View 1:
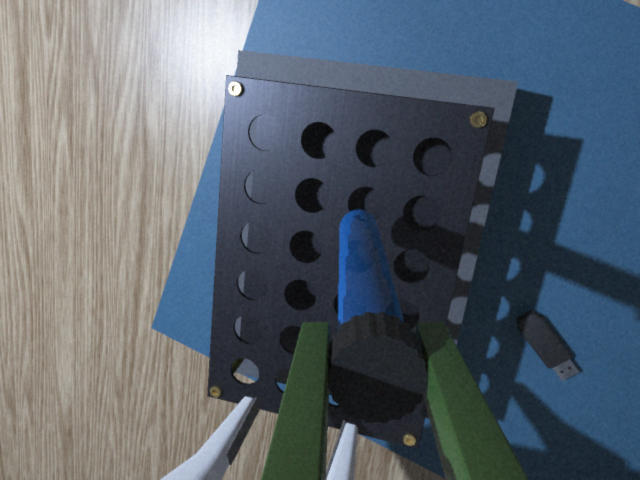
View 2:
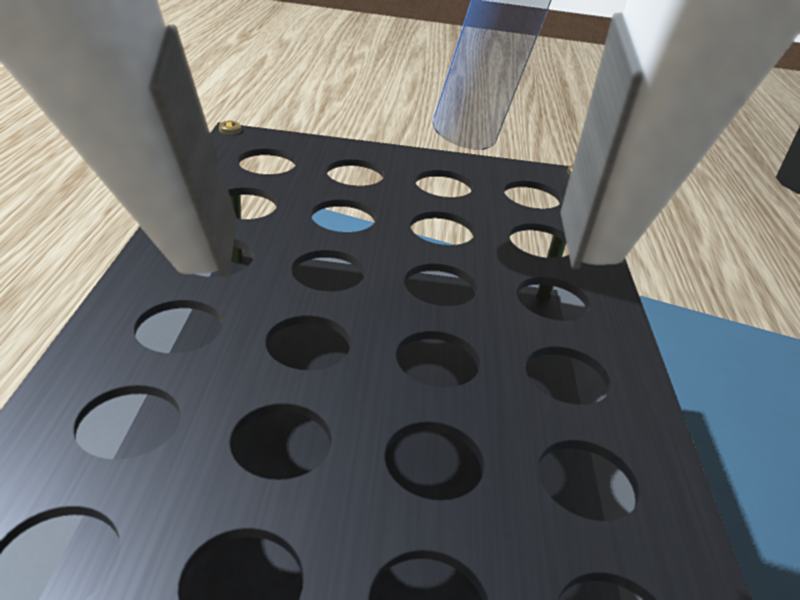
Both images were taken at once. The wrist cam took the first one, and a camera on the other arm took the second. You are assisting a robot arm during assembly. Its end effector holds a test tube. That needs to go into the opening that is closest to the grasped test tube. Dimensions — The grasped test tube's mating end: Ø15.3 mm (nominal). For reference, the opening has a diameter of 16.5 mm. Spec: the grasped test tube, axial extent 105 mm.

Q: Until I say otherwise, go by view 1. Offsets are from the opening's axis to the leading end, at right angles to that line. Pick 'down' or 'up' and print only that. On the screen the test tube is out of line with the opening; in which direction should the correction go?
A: up

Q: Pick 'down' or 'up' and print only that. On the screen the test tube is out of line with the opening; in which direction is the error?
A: down

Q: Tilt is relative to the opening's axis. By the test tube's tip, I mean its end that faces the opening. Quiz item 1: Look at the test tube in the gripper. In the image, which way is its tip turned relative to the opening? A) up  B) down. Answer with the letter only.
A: A

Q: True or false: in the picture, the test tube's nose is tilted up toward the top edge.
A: True

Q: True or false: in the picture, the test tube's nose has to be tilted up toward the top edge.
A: False

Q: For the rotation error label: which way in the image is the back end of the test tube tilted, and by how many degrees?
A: Right, 10°

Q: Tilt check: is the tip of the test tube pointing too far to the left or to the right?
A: left

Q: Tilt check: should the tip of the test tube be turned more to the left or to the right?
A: right
